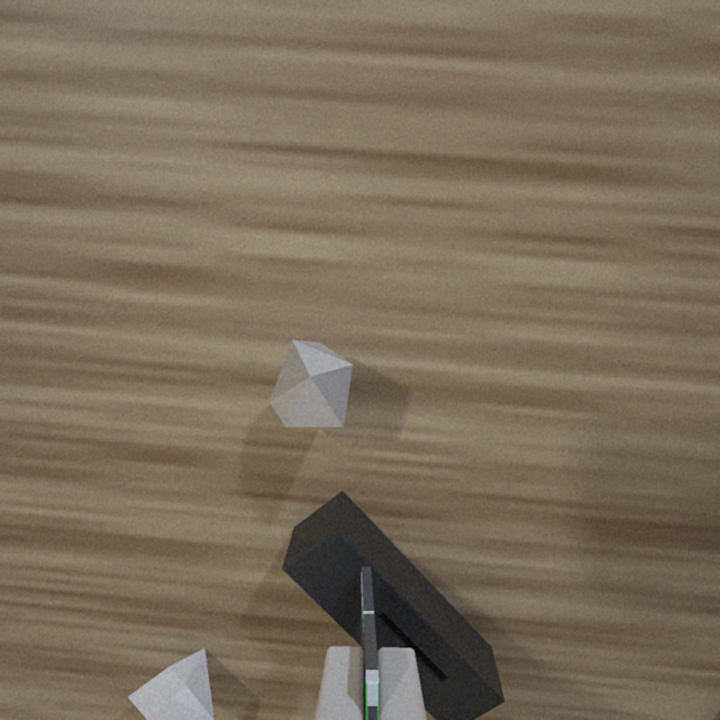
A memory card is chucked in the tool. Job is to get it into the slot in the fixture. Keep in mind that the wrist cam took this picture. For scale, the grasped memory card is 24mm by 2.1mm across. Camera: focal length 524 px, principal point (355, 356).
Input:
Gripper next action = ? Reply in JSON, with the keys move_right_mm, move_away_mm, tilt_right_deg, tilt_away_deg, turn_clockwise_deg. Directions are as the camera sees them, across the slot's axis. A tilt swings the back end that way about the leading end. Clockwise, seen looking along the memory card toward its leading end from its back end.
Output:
{"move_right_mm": 10.7, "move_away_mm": 12.4, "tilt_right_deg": -4, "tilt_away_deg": 4, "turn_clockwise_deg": -41}
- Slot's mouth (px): (412, 648)
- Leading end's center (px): (366, 613)
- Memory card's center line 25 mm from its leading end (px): (370, 707)
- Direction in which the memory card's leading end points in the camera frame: [-0.01, -0.21, 0.98]
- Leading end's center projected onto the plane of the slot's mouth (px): (366, 603)
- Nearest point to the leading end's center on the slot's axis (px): (413, 658)
